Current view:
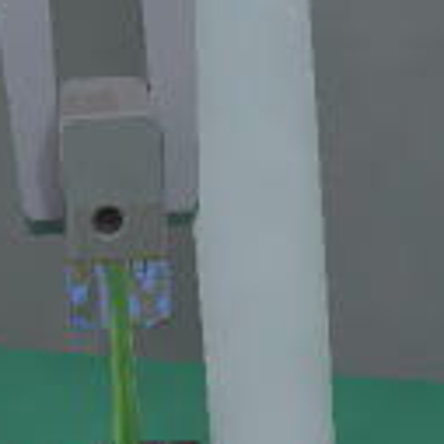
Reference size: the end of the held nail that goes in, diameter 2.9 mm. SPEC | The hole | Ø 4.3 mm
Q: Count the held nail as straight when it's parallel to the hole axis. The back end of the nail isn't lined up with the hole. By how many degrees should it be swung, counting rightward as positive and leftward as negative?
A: +2°
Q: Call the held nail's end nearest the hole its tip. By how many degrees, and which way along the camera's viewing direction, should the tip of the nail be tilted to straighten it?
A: 3° away from the camera
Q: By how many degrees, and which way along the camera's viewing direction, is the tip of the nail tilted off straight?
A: 3° toward the camera
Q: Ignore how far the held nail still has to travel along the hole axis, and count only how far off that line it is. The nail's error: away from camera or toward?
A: Away from the camera.
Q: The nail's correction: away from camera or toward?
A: Toward the camera.
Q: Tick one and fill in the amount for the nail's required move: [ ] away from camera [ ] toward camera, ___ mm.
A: Toward camera, 2.8 mm
